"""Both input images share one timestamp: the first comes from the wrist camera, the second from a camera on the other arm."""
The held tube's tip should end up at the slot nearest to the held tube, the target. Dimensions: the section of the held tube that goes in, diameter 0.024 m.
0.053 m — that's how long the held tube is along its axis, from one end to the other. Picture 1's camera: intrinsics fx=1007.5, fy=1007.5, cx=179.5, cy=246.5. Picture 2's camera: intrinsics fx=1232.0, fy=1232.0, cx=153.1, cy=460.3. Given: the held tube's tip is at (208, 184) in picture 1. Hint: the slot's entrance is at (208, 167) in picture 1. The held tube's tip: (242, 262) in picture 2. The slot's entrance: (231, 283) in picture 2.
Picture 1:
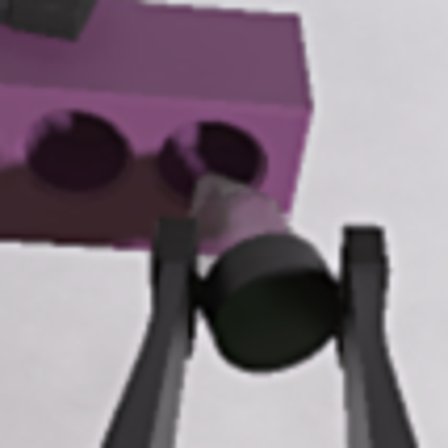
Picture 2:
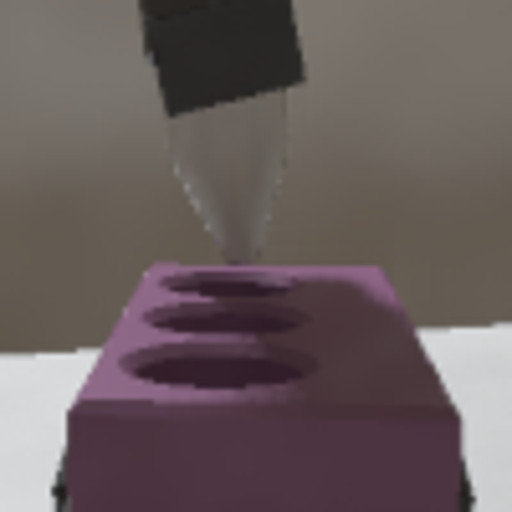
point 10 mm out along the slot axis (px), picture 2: (232, 231)
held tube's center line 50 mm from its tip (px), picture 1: (275, 313)
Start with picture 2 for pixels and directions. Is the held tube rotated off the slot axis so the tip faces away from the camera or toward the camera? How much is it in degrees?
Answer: toward, 15°
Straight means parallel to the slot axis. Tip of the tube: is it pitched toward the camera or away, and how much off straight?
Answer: Toward, 15°
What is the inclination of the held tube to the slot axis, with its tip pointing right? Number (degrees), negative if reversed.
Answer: 7
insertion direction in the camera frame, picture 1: [0.01, -0.69, 0.72]
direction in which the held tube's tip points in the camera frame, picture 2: [0.12, 0.99, 0.05]
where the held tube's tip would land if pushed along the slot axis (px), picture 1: (208, 174)
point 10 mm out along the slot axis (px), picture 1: (209, 193)
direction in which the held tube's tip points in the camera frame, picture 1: [-0.25, -0.58, 0.77]
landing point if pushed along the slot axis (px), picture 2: (242, 283)
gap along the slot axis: 4.0 mm
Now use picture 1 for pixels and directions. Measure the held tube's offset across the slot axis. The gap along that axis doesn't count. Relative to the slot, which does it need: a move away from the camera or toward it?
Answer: toward
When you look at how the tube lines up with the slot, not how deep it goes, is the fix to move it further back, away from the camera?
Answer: No
